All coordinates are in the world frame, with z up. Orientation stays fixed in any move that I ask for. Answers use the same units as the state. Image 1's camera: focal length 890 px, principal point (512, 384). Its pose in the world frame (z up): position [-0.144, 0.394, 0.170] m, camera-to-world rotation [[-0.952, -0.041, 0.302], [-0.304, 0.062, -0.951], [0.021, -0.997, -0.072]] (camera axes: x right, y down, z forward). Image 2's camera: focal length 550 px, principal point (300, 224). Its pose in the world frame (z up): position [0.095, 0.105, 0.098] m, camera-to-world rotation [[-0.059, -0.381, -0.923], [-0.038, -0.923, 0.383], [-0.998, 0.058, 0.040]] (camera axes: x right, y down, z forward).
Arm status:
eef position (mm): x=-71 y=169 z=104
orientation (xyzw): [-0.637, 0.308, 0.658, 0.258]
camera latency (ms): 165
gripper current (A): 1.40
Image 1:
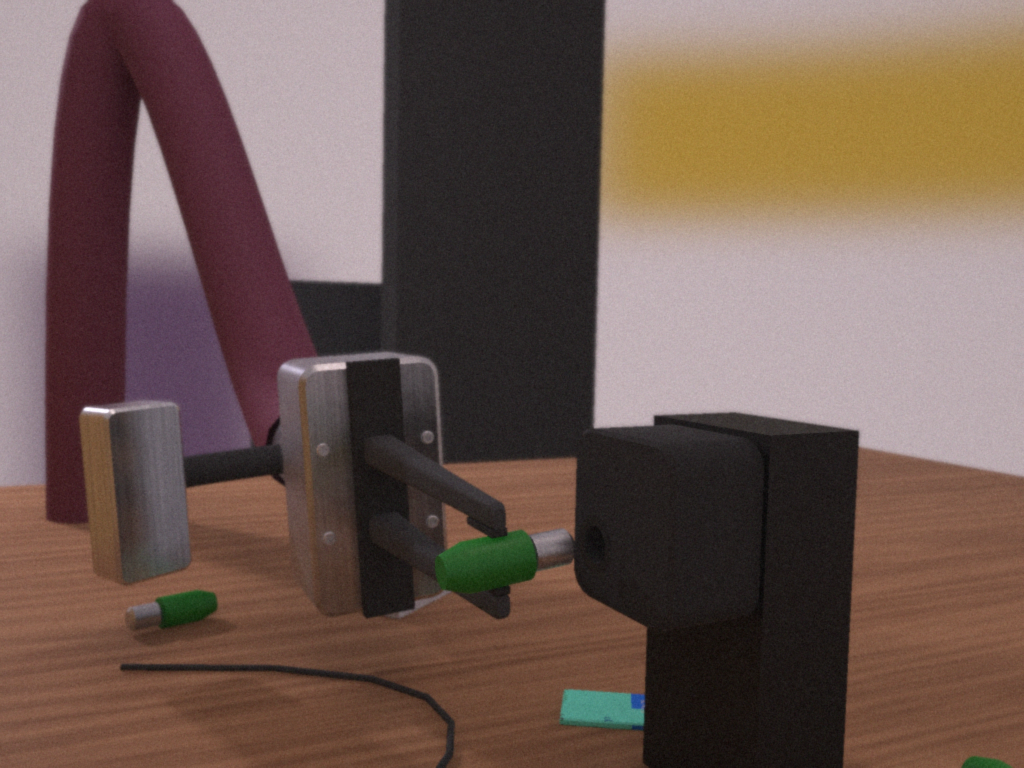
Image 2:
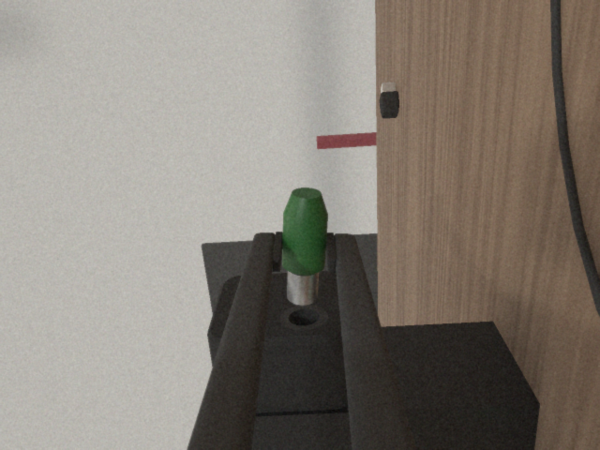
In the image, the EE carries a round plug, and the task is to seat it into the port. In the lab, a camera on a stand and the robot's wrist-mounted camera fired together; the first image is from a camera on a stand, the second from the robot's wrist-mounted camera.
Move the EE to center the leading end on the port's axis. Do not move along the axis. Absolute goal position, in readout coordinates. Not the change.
x=-72 y=170 z=104
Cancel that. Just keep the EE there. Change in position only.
x=0 y=0 z=0
